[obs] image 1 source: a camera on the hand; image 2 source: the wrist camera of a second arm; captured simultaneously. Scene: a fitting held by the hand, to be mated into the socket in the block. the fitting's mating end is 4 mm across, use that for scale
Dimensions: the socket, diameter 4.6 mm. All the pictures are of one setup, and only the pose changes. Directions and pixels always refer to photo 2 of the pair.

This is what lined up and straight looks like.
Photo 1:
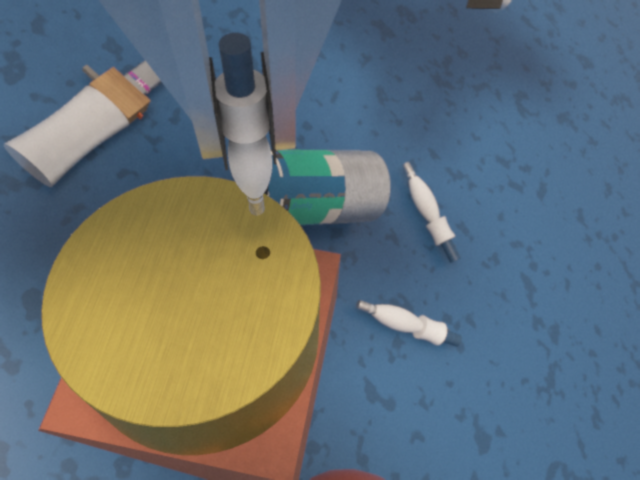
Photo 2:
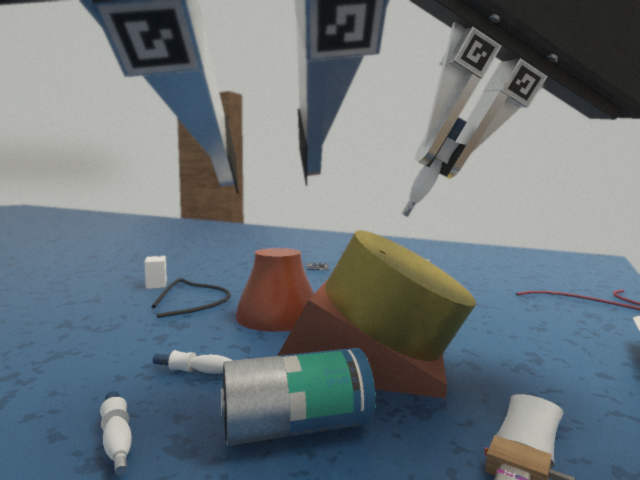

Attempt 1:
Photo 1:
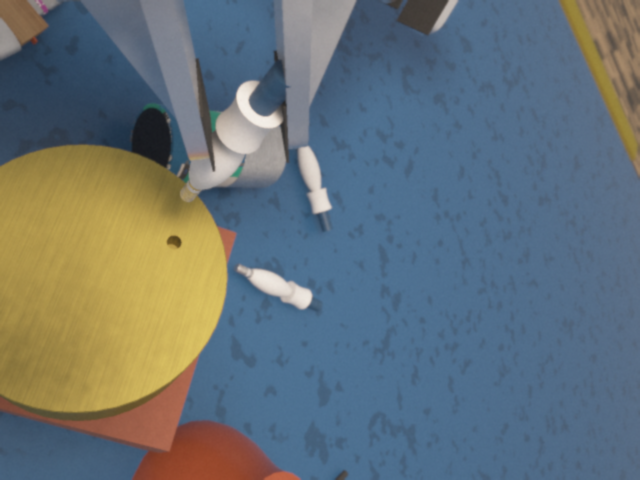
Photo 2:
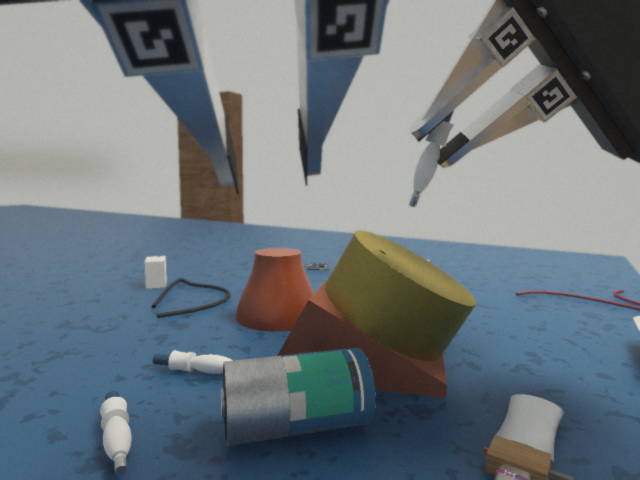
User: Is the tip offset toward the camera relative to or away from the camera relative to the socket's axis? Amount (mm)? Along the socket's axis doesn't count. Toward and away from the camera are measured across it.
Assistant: 3 mm toward

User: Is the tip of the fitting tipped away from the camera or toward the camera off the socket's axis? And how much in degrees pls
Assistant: 7 deg away
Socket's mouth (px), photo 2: [382, 252]
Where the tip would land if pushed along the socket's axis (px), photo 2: [383, 253]

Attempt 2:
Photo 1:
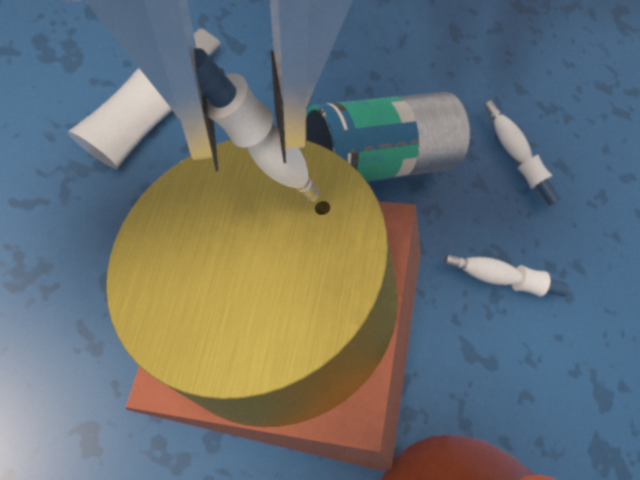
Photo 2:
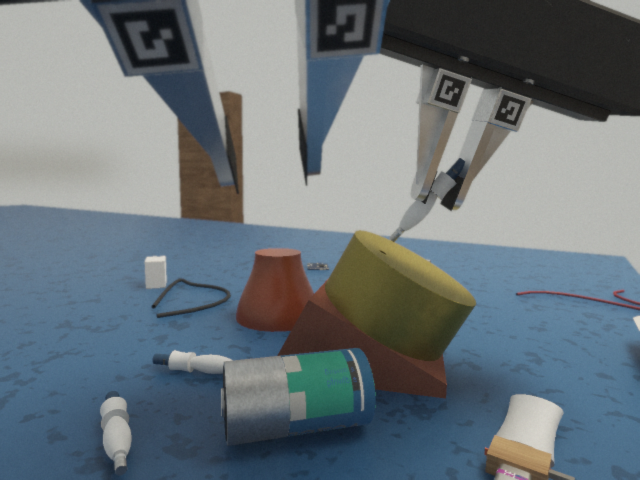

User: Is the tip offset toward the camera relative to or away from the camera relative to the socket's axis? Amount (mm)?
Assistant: 1 mm away

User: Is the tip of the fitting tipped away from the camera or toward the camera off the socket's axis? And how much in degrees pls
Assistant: 5 deg toward
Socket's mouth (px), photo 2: [382, 252]
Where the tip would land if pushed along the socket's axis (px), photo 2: [384, 252]

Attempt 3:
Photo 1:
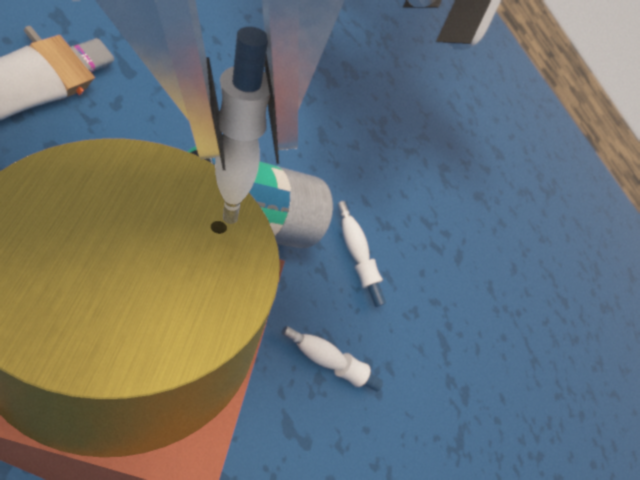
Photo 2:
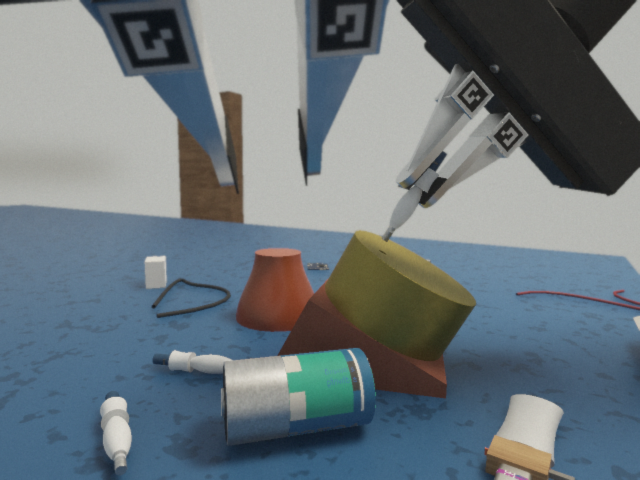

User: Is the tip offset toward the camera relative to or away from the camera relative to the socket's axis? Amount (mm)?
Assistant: 1 mm away

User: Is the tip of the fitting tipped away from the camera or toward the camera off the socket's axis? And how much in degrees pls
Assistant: 3 deg toward
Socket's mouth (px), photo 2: [382, 252]
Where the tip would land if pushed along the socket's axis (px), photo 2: [378, 249]

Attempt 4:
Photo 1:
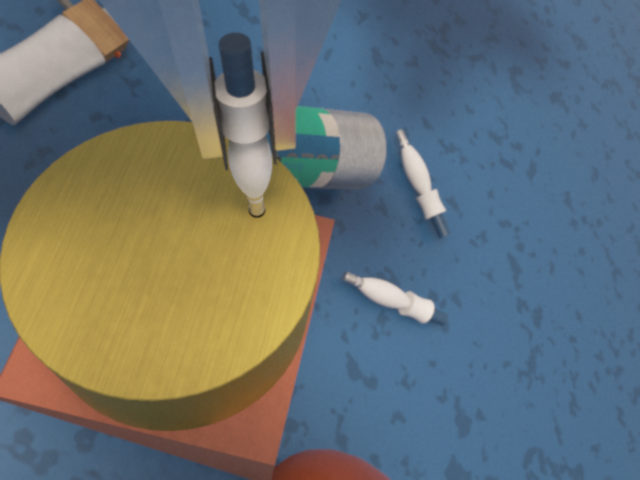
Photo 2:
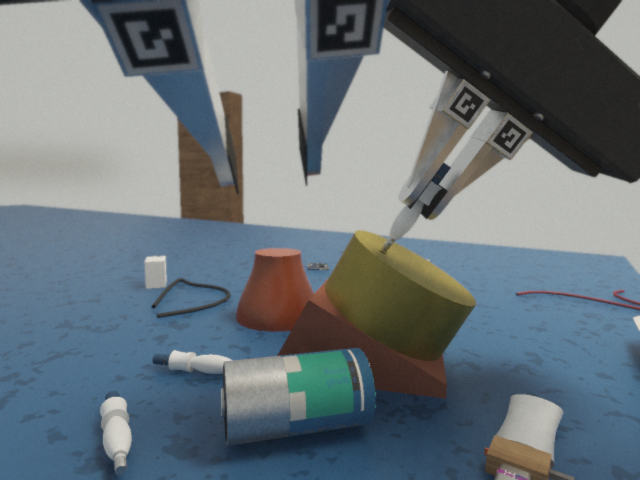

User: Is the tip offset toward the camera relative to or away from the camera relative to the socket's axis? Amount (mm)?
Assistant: 0 mm

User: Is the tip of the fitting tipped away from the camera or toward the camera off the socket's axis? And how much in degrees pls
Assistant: 1 deg away
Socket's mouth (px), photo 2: [382, 252]
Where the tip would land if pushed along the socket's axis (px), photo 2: [382, 252]

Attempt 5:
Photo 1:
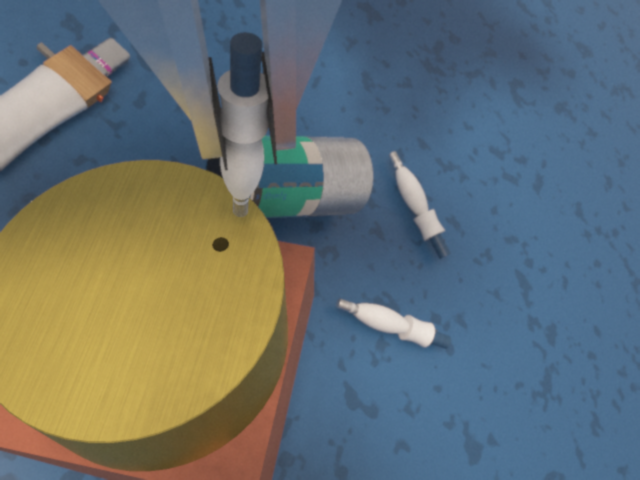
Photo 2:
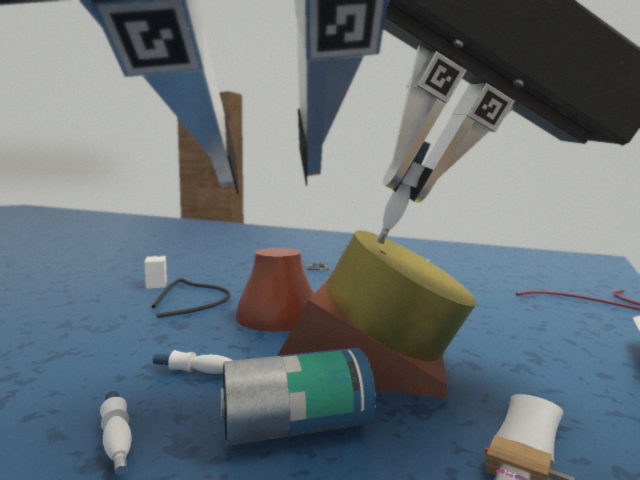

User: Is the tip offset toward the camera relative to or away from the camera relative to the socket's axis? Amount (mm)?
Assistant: 8 mm toward

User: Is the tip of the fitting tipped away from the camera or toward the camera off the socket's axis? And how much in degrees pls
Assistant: 2 deg away
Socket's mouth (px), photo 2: [382, 252]
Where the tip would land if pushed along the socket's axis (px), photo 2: [375, 251]
